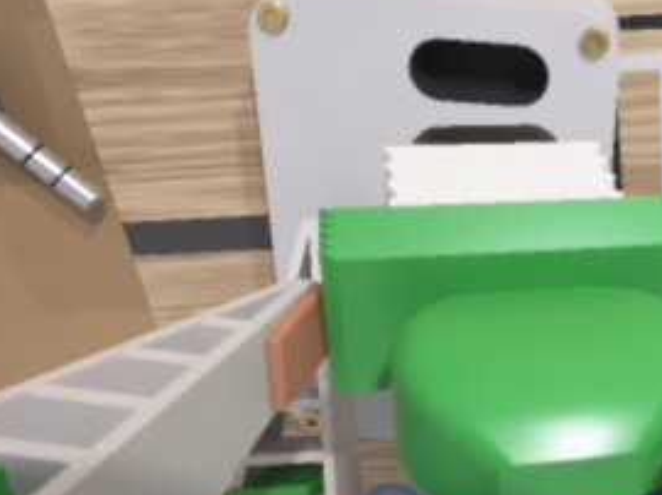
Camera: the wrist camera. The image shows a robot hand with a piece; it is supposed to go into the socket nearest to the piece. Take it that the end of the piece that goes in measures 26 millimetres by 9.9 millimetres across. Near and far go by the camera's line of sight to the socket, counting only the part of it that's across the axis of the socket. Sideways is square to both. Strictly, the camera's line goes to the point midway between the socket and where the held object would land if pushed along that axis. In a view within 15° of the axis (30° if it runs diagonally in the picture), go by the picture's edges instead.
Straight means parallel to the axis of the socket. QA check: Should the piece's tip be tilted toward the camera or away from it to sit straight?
The tip should be tilted 3° away from the camera.

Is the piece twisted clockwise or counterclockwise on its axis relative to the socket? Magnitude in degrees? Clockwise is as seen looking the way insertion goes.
0°

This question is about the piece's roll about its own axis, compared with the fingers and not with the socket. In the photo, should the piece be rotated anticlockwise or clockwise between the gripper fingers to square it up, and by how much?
It should be rotated 2° anticlockwise between the fingers.

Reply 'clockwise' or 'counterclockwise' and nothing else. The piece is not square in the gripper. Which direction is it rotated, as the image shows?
clockwise

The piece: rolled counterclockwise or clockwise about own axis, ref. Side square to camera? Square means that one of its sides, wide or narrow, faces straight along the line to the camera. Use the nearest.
clockwise

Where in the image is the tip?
(484, 149)

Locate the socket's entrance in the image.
(479, 73)

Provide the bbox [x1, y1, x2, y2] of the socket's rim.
[408, 38, 548, 107]

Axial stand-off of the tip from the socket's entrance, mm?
42.7 mm

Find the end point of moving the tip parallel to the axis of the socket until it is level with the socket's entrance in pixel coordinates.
(506, 75)
